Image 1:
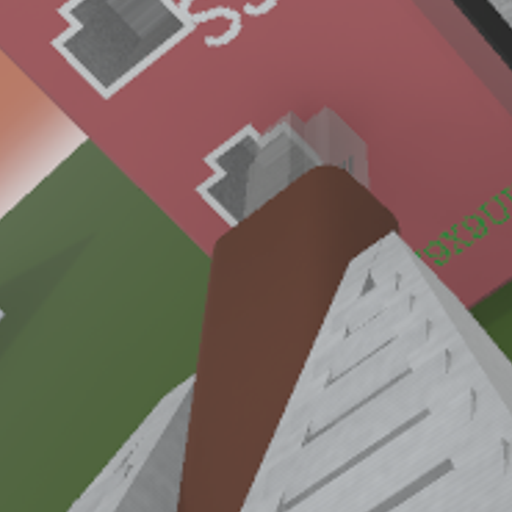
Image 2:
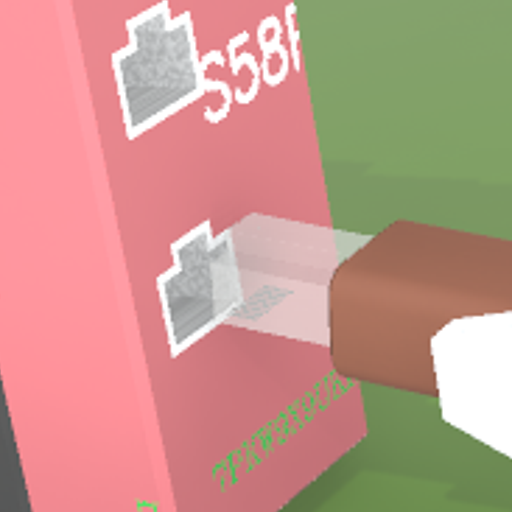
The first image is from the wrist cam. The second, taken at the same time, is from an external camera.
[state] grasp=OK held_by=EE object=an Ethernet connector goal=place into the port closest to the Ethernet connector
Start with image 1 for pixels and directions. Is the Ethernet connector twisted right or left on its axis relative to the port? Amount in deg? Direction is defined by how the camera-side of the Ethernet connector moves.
0°
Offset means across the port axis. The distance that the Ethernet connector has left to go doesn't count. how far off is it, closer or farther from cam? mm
closer, 5.1 mm
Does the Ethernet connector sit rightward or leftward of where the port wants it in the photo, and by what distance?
Rightward, 3.8 mm
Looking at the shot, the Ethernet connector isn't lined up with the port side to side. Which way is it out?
Right
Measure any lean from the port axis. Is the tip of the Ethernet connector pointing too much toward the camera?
Yes
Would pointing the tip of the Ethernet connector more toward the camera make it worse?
Yes
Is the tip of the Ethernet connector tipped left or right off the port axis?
left
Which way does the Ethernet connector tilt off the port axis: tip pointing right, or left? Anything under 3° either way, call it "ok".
left
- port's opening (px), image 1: [264, 181]
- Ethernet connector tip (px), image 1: [307, 153]
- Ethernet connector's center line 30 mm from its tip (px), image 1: [305, 348]
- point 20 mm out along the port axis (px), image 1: [233, 285]
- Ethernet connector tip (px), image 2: [240, 269]
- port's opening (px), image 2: [201, 291]
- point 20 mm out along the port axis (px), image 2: [369, 303]
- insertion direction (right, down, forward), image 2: [-0.87, -0.10, 0.49]
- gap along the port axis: 0.6 mm
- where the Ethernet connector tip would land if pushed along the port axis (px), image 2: [234, 269]
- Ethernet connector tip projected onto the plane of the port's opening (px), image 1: [308, 150]
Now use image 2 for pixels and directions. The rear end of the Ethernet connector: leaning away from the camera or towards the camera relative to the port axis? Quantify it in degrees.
away, 4°
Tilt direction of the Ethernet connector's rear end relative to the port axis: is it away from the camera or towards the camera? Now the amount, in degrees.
away, 4°
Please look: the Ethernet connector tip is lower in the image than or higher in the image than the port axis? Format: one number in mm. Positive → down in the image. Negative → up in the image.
-2.5
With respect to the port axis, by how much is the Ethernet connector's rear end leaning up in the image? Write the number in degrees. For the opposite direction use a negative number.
-7
